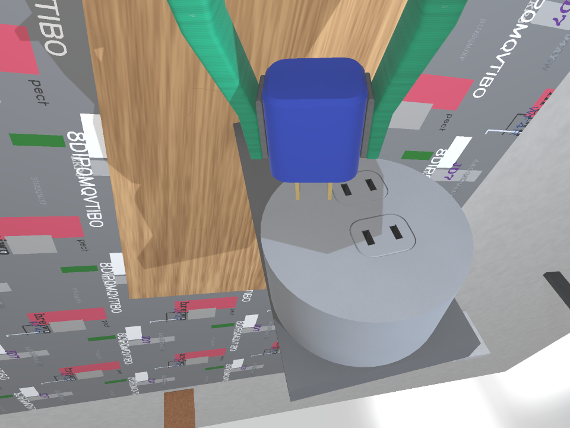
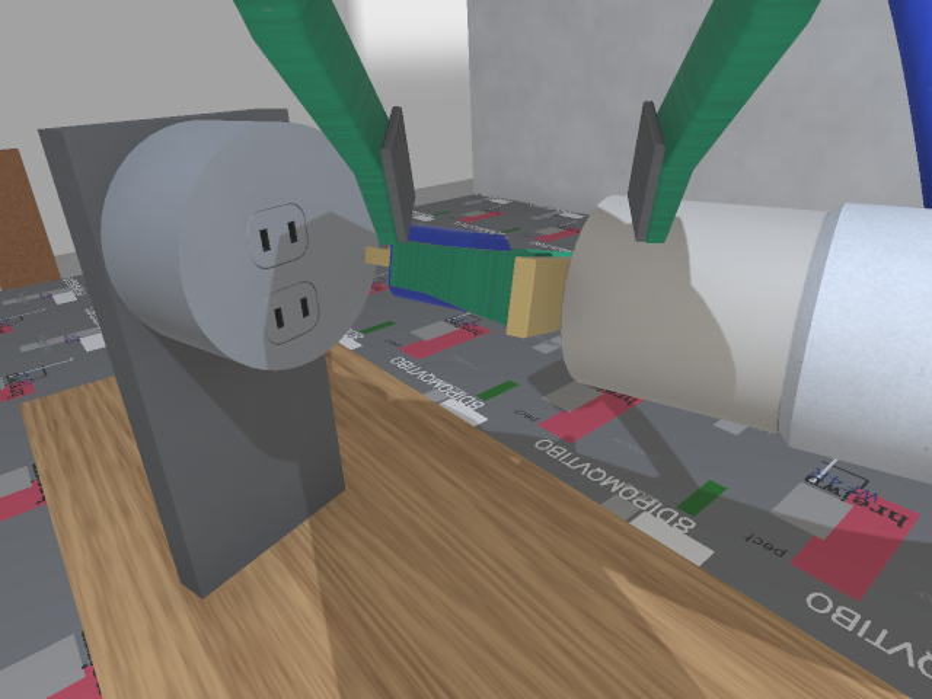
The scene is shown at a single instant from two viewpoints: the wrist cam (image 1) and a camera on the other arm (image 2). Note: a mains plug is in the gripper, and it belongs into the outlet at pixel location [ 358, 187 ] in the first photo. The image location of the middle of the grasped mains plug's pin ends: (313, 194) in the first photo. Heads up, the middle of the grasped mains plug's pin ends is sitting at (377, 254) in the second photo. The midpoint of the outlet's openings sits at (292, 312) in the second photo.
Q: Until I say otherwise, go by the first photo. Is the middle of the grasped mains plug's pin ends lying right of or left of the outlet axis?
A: left
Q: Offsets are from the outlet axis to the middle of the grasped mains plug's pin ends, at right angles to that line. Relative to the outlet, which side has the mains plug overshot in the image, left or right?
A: Left
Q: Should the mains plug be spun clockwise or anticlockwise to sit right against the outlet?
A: anticlockwise
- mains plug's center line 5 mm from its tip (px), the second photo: (387, 256)
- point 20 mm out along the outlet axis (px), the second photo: (328, 322)
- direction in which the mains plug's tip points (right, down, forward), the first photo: [0.05, 0.65, 0.76]
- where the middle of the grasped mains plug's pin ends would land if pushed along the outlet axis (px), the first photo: (313, 227)
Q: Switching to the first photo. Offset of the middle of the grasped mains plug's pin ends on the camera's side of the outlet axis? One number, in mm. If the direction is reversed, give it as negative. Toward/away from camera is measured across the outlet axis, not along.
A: 27.5
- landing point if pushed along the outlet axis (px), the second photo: (338, 247)
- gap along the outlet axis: 21.4 mm
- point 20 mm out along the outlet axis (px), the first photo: (362, 155)
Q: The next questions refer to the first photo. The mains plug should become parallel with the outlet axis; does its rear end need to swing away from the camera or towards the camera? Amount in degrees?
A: 0°
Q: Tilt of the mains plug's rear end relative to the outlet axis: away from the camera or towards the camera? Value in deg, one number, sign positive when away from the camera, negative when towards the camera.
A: 0
